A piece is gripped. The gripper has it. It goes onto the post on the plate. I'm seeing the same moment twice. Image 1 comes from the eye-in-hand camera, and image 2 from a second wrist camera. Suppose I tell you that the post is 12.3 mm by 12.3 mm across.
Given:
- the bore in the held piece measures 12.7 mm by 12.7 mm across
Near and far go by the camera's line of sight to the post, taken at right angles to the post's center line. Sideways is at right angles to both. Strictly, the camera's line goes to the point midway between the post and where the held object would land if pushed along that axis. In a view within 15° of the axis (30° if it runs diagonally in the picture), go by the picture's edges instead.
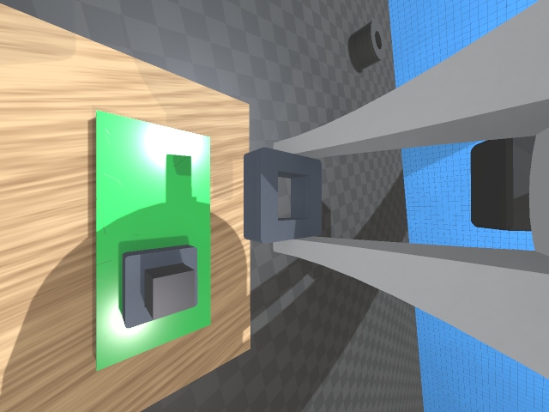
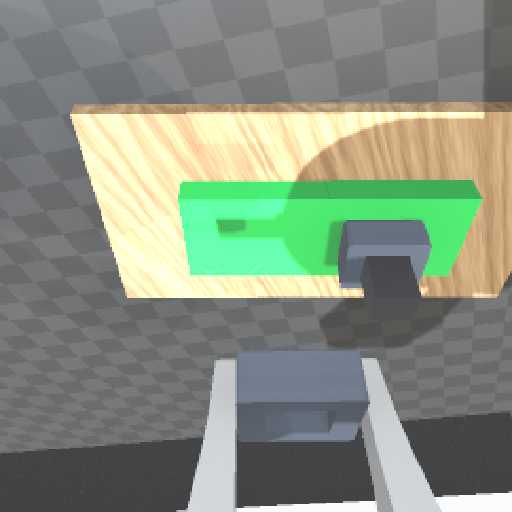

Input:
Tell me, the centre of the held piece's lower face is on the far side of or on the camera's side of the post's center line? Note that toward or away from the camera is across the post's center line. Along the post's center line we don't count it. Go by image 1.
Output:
Far side

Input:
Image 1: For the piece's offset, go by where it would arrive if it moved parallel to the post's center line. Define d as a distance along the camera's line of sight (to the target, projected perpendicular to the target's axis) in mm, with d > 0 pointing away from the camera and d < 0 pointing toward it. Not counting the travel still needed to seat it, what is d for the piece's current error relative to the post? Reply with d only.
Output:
10

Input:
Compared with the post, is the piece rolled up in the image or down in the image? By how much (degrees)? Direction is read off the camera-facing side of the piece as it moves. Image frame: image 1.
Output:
0°

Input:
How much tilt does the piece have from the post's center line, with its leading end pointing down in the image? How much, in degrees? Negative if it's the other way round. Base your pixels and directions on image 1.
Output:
-1

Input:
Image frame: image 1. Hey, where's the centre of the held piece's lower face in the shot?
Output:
(276, 197)

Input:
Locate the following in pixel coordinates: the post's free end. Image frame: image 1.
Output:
(175, 293)

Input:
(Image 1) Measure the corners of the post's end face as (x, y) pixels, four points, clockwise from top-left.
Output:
(153, 278), (194, 270), (194, 306), (153, 320)

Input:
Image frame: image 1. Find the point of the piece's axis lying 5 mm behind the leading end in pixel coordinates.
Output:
(287, 196)

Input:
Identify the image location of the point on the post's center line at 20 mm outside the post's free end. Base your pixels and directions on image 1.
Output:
(201, 318)

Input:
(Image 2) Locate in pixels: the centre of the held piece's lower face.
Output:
(295, 372)

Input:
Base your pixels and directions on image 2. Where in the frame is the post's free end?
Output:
(394, 309)

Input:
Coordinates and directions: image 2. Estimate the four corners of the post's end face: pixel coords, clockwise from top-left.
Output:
(375, 297), (422, 297), (413, 320), (369, 320)

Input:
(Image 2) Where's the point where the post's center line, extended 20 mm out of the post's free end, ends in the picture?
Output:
(417, 396)

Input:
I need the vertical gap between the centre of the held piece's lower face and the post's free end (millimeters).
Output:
23 mm

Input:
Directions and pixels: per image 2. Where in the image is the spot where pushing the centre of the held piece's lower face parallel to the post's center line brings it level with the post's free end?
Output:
(287, 263)

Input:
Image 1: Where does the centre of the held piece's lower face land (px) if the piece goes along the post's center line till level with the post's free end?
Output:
(235, 200)

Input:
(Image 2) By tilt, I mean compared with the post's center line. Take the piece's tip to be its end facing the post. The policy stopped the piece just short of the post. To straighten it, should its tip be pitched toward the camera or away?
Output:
Its tip should be pitched away from the camera.

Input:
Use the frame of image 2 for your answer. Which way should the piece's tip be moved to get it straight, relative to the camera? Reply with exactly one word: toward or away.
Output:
away
